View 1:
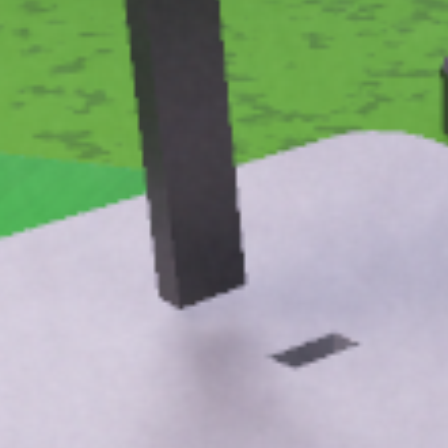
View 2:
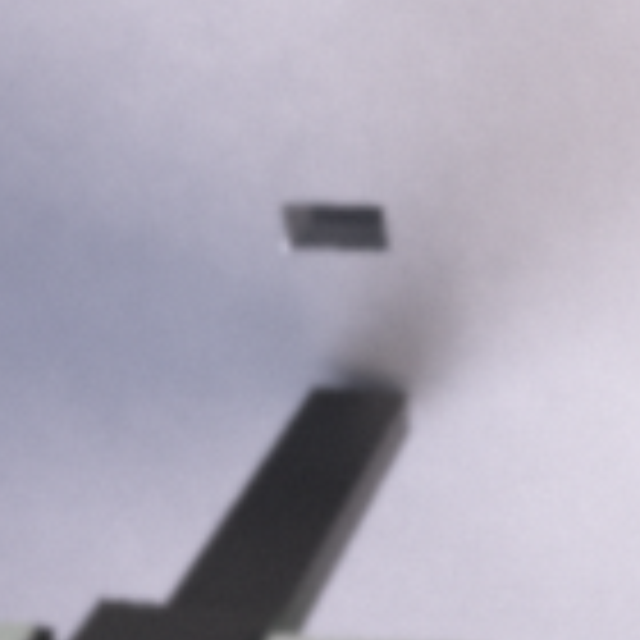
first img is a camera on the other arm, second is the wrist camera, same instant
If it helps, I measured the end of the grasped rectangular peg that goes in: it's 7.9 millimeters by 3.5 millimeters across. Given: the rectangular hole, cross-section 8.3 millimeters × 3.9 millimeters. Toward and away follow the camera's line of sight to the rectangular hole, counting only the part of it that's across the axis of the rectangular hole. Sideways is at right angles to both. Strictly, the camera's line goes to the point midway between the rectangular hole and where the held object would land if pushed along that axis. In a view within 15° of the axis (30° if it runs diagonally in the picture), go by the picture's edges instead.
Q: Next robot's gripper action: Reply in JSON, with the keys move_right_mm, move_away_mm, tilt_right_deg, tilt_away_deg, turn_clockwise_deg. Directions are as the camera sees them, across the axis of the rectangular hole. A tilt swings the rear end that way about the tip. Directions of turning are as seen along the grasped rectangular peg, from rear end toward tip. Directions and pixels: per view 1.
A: {"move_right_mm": 10.2, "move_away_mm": -11.3, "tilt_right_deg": 1, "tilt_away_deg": 5, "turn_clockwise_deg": -5}
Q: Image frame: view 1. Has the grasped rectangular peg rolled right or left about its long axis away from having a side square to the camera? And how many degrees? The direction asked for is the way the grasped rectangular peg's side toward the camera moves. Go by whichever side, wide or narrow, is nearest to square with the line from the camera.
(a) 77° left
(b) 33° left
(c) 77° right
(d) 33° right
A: d
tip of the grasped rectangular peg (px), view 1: [202, 291]
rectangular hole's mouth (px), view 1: [313, 349]
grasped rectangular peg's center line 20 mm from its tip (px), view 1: [182, 103]
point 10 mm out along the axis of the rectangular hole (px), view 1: [308, 252]
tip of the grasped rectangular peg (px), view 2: [361, 409]
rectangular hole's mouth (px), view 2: [334, 228]
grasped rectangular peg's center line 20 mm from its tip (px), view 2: [281, 540]
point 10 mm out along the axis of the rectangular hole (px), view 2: [283, 286]
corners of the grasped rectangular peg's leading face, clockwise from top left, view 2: [312, 385], [409, 393], [410, 432], [314, 424]
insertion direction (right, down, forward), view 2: [0.17, -0.43, 0.89]
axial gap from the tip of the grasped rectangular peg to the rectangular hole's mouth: 2 mm
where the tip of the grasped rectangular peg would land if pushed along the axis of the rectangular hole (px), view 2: [369, 398]
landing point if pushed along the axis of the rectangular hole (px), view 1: [204, 308]
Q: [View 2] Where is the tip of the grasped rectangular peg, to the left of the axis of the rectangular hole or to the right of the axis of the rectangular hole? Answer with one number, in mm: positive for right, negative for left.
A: 10
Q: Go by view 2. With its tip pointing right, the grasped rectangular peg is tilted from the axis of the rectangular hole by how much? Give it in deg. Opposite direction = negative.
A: -1
